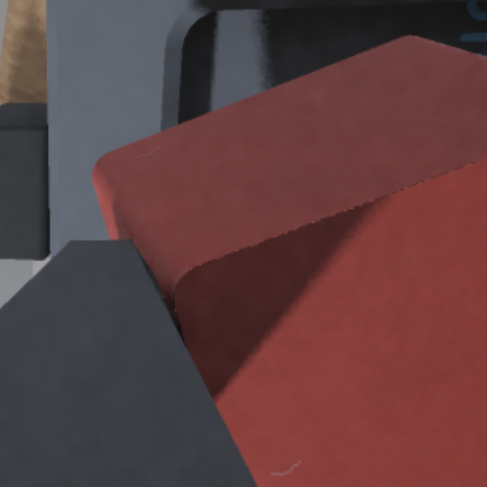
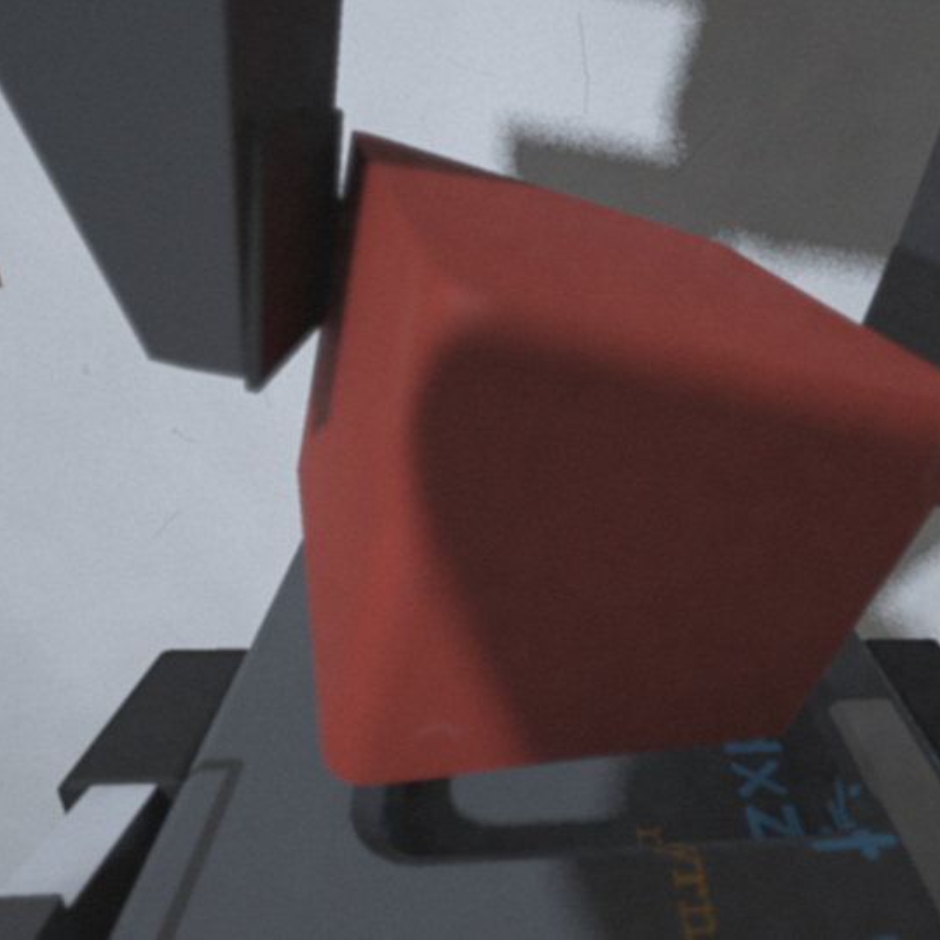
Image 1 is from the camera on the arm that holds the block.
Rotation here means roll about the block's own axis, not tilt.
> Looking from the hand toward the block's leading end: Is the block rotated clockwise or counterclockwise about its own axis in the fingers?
Counterclockwise

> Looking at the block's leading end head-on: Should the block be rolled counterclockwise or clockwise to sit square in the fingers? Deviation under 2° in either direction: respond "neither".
Counterclockwise
